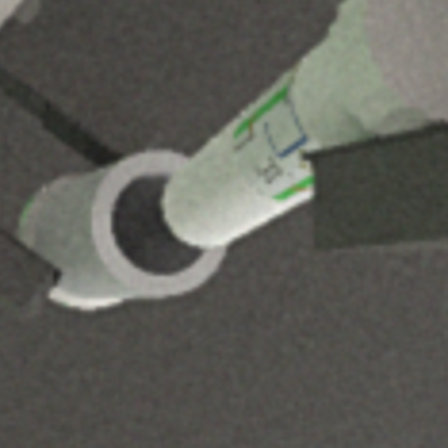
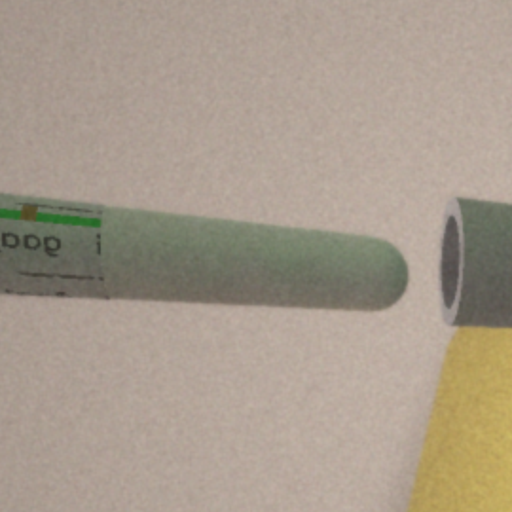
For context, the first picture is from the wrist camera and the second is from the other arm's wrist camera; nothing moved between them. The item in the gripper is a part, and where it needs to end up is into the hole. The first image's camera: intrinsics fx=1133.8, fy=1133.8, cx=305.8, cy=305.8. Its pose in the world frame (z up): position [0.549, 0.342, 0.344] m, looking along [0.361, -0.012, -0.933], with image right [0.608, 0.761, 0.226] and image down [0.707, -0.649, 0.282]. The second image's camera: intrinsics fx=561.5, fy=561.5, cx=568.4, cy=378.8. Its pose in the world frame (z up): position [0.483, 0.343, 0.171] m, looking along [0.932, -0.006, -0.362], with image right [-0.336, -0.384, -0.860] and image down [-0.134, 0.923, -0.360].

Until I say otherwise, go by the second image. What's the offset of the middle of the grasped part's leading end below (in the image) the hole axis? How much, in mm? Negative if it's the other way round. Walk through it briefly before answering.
Tip at (407, 277), hole at (449, 262)
Gap along the axis ≈ 7.6 mm
Pushed straight in, it lands at (448, 279)
Its miss has a component of 17.3 px down in the image
Scale that way ≈ 5.32 px/mm
Offset = 17.3 / 5.32 = 3.3 mm
So: 3.3
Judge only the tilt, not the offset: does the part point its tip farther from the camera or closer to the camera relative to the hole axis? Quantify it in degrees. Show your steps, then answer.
Tip at (407, 277)
50 mm back along its center line: (49, 248)
If it were straight, that would be at (66, 254)
The difference has a component of 20.6 px closer to the camera
At about 2.96 px/mm, that's 20.6 / 2.96 = 7.0 mm
Its back end leans asin(7.0 / 50) = 8° that way, so its tip points farther from the camera
So: farther, 8°
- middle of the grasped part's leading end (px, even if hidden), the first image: (195, 211)
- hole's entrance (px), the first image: (162, 223)
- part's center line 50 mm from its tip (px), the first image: (303, 135)
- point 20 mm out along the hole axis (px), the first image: (206, 213)
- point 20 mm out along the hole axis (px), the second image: (335, 253)
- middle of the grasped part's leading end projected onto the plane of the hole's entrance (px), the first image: (179, 215)
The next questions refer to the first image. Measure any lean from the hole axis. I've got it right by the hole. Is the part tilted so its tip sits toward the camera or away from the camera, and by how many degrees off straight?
Tip away from the camera, 5°
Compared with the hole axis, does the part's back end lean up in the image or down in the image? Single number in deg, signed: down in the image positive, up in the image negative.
-7
